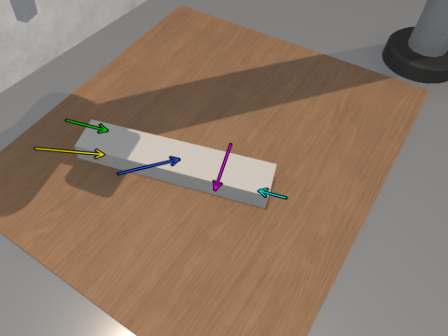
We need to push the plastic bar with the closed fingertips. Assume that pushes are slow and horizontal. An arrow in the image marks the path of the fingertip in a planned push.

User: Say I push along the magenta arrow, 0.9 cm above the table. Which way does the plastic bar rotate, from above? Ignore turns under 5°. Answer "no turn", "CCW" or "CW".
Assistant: CW
